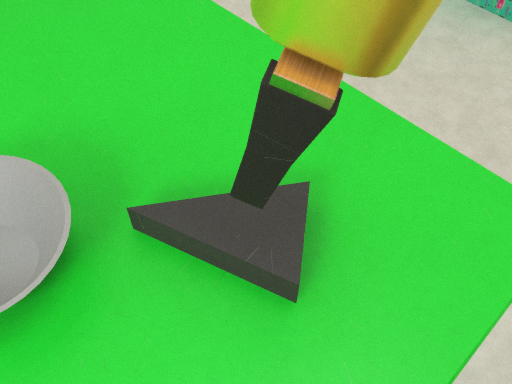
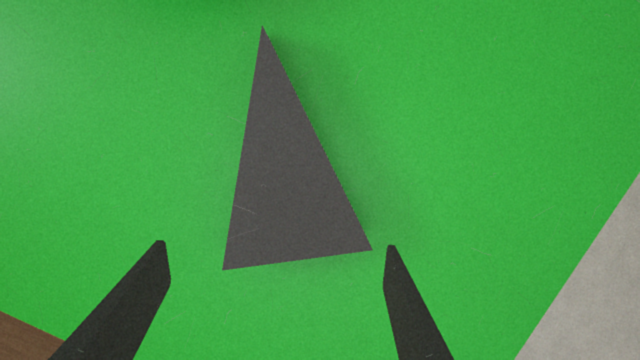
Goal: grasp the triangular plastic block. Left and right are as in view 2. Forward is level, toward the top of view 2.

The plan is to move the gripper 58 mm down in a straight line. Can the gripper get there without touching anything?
Yes.
